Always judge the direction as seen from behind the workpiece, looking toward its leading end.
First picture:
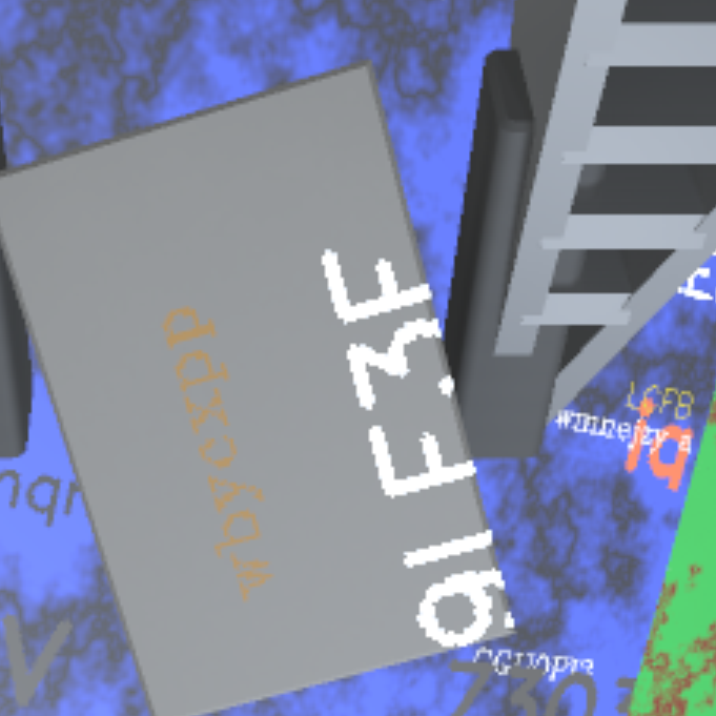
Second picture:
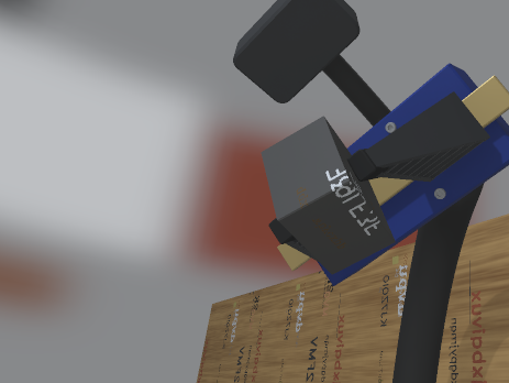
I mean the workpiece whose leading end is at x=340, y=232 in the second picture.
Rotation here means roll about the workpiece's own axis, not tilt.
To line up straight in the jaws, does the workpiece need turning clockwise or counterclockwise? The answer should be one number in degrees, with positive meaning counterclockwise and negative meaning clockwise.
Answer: -16

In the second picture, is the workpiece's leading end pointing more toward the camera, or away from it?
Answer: toward

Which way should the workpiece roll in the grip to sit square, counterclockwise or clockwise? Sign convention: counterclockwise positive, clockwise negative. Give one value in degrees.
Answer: -16
